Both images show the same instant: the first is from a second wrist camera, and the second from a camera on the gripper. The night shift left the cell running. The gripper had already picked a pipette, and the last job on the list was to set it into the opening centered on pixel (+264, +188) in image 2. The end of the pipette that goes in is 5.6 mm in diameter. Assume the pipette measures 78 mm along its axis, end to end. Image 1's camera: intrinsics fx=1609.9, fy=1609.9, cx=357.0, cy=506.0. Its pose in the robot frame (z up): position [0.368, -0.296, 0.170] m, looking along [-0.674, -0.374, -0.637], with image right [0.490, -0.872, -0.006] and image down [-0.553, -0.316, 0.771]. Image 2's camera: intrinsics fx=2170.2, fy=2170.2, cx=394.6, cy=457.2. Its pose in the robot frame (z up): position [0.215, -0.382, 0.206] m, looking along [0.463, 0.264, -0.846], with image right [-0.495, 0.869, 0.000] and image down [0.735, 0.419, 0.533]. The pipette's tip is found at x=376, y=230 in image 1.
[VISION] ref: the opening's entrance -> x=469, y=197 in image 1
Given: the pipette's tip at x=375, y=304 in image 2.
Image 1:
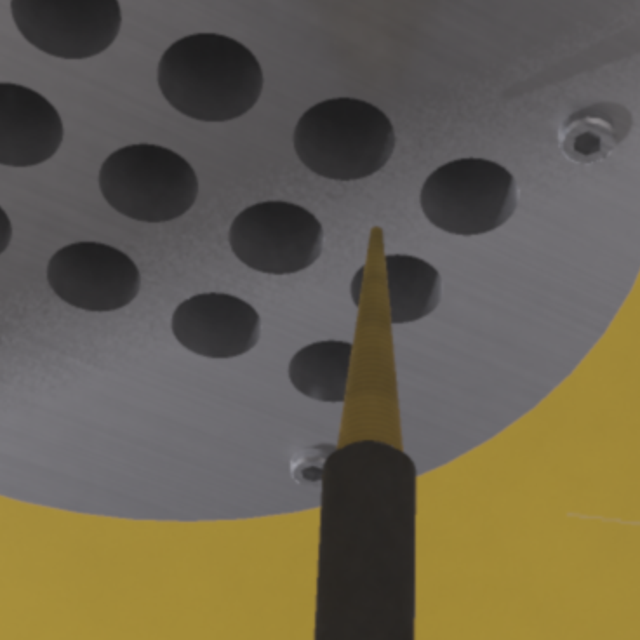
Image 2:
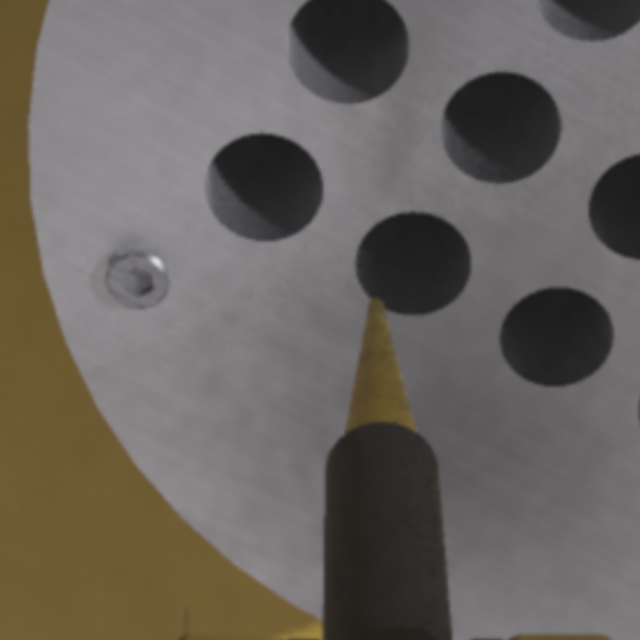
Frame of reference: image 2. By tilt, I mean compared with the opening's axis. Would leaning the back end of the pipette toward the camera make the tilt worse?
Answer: Yes
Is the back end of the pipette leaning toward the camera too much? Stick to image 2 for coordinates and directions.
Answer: Yes
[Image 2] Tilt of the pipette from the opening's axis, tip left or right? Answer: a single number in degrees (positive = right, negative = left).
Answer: -1
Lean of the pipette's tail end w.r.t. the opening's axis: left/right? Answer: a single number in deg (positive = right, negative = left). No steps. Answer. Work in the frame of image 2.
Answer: 1
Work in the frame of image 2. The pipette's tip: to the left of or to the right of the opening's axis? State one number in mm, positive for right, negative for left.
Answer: 9.4
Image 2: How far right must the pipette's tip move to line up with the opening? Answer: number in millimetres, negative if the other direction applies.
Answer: -9.4
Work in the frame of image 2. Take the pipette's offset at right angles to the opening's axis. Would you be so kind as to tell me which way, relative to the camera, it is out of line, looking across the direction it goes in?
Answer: Away from the camera
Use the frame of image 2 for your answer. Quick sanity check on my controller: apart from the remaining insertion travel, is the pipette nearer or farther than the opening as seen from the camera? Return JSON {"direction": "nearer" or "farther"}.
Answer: {"direction": "farther"}
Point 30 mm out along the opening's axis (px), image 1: x=482, y=427
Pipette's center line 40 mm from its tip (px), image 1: x=365, y=608
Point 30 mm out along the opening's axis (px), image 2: x=241, y=375
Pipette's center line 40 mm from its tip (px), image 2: x=385, y=573
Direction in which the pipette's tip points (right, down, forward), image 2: [-0.02, -0.47, 0.88]
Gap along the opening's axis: 10.6 mm
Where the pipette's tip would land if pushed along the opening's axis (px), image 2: x=376, y=243
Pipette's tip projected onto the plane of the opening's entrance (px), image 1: x=376, y=156
